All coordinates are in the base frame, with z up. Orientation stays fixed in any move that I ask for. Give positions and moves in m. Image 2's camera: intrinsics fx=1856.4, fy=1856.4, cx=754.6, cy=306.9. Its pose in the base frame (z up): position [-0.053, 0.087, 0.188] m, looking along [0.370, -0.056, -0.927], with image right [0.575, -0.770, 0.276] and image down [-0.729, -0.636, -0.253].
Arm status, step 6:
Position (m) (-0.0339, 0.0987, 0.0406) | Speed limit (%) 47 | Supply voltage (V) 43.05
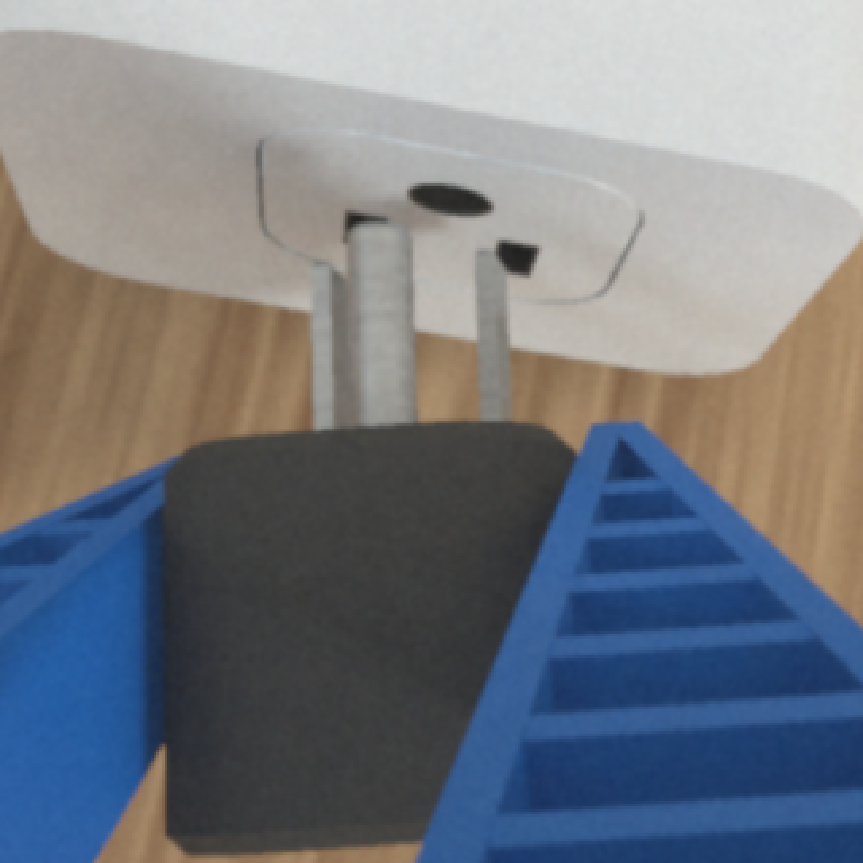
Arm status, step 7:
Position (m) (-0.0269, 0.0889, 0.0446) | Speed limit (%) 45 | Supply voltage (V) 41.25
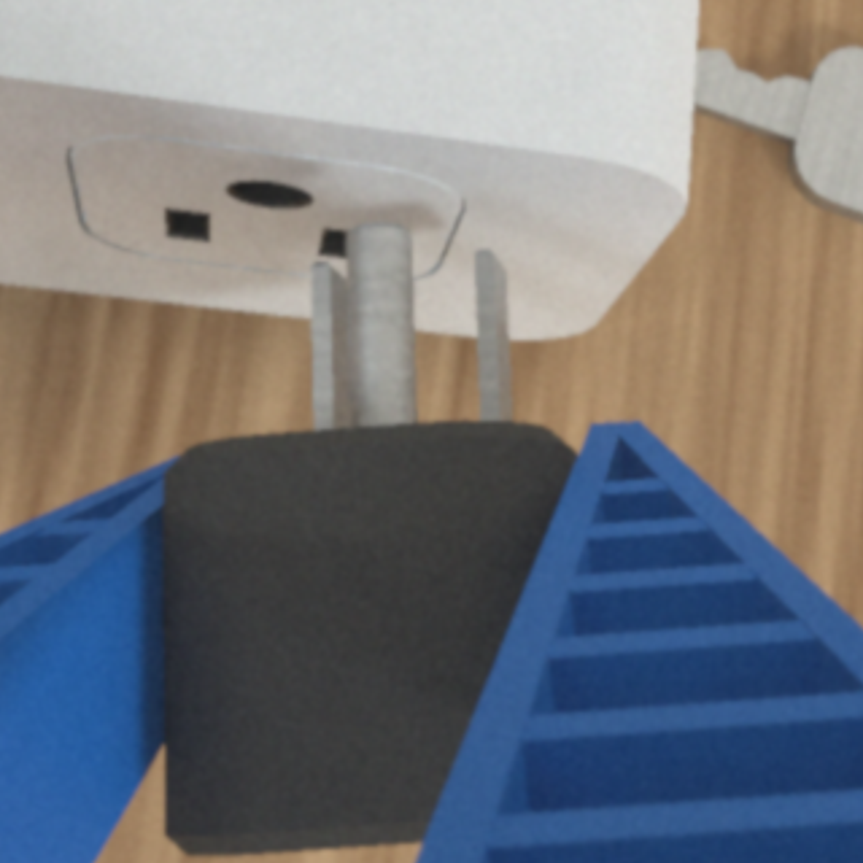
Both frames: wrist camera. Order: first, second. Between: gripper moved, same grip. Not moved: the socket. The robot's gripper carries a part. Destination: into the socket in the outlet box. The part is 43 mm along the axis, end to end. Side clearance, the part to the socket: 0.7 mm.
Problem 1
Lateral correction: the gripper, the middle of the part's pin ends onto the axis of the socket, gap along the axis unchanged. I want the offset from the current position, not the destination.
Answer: (-0.0055, 0.0081, -0.0126)
